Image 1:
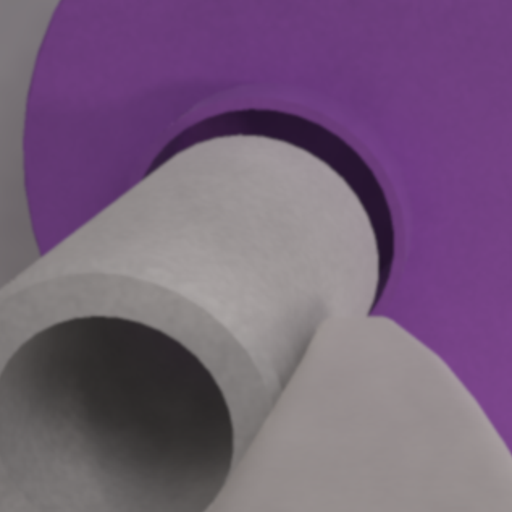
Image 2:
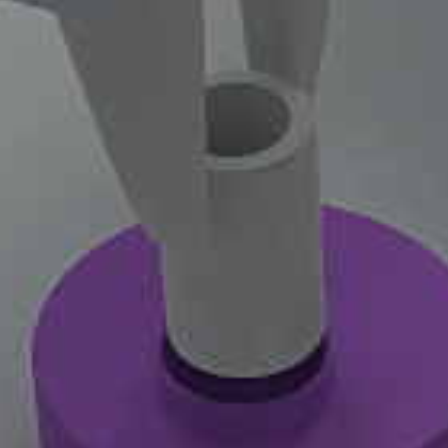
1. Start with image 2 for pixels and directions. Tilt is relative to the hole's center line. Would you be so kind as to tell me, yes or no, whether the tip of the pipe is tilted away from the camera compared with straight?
Yes
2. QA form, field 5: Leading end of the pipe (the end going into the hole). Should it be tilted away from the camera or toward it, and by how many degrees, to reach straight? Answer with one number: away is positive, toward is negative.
-2°
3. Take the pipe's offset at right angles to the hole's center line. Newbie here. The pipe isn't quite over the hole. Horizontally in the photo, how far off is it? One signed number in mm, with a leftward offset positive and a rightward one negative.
-1 mm
